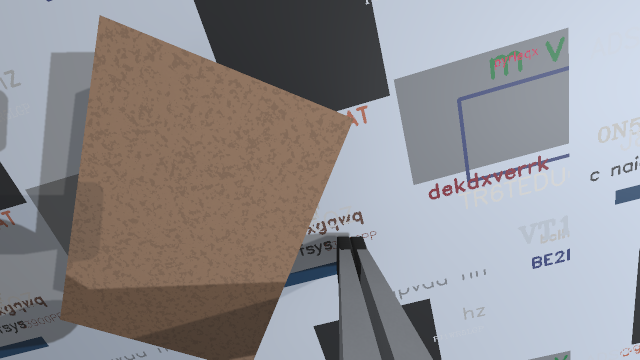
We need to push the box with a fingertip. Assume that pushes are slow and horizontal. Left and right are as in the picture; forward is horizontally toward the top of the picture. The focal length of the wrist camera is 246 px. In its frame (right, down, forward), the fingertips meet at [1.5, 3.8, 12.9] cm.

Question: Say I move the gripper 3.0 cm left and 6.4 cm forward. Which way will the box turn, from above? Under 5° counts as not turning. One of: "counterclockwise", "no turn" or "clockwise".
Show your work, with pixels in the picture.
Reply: The push goes from [349, 252] to [287, 127].
In the picture, it goes mostly up.
The center of mass is at [214, 207]. Projected to the push's height, it's at [227, 194].
The push's line passes right of the center of mass.
Pushing up, right of the center of mass, turns it counterclockwise.
Answer: counterclockwise
